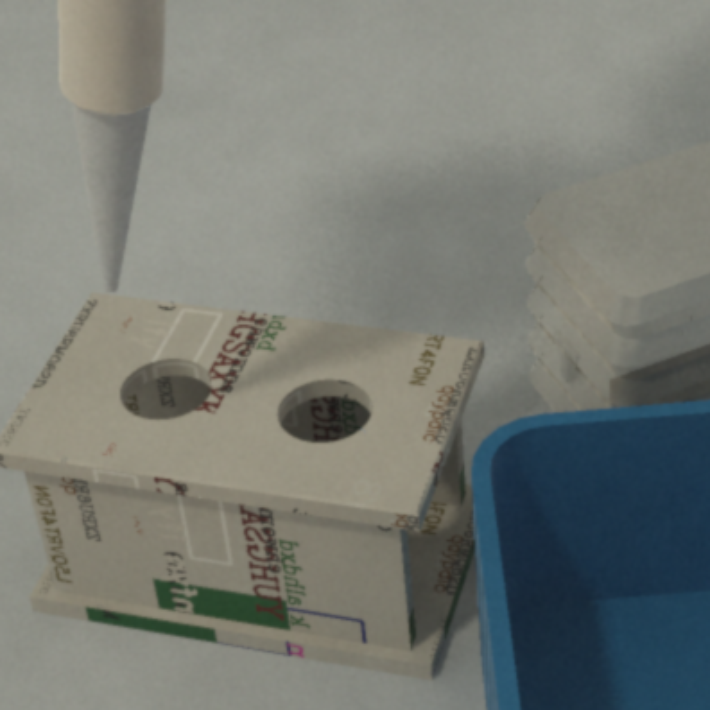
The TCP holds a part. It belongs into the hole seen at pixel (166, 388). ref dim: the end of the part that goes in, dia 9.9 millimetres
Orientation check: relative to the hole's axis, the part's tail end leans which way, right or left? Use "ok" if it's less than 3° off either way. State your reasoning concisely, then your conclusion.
Bottom at [110, 287]
30 mm back along its center line: [111, 93]
If it were straight, that would be at [69, 90]
The difference has a component of 40.6 px right
At about 8.4 px/mm, that's 40.6 / 8.4 = 4.8 mm
Its tail end leans asin(4.8 / 30) = 9° that way, so its bottom points left
Answer: right
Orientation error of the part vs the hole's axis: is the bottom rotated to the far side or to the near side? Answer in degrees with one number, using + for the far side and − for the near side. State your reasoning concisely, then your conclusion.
If it were straight, the part would be seen about 54° from end-on
It's seen about 51° from end-on
Its tail end leans 54 - 51 = 3° to the near side, so its bottom points to the far side
Answer: 3
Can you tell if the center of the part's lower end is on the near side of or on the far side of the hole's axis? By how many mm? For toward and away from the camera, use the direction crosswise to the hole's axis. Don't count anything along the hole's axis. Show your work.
Bottom at [110, 287], hole at [166, 388]
Gap along the axis ≈ 28.3 mm
Pushed straight in, it lands at [143, 447]
Its miss has a component of 52.7 px to the near side
Scale that way ≈ 4.55 px/mm
Offset = 52.7 / 4.55 = 11.6 mm
Answer: 11.6 mm to the near side
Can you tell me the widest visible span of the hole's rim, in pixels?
94
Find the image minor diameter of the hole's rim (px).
59
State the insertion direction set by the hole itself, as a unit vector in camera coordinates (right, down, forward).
[0.06, 0.78, 0.62]
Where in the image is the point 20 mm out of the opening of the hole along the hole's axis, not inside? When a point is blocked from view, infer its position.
[145, 279]
